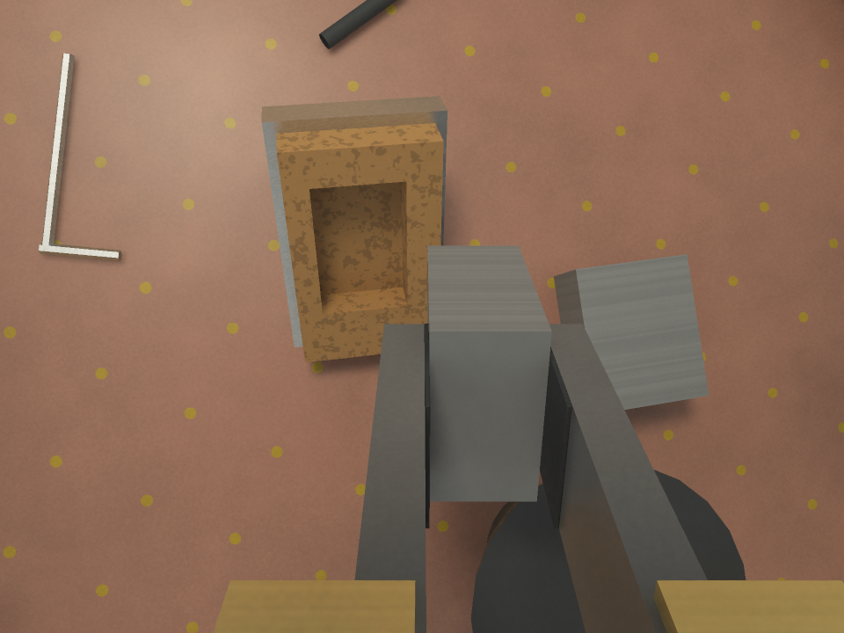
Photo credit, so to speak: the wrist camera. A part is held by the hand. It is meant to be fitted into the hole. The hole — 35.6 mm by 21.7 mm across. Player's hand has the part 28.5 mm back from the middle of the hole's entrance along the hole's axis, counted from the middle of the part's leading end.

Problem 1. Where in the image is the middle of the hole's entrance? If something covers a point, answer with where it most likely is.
[362, 252]

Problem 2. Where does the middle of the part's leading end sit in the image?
[470, 318]

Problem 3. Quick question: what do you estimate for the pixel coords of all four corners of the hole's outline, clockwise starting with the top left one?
[309, 189], [406, 181], [407, 306], [322, 314]

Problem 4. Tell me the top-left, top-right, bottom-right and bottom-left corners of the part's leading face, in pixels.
[427, 245], [518, 245], [510, 383], [427, 383]

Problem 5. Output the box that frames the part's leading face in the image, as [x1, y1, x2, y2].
[427, 245, 518, 383]

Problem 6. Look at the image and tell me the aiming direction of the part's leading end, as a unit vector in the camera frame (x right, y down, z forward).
[0.00, -0.42, 0.91]

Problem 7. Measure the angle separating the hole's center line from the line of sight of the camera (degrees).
34 degrees

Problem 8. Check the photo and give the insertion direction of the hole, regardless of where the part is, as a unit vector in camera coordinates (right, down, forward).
[-0.17, -0.62, 0.77]

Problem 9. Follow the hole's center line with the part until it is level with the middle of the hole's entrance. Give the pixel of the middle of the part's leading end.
[444, 245]

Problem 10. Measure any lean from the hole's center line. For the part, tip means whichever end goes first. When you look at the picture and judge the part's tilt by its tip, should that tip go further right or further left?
The tip should go further left.

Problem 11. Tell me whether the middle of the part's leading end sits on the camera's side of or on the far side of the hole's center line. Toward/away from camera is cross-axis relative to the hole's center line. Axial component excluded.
Far side

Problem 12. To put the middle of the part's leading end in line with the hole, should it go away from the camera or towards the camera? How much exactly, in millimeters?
Towards, 5 mm

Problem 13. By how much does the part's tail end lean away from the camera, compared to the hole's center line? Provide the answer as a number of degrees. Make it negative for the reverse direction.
-16

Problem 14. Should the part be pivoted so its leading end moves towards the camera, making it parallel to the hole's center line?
Yes
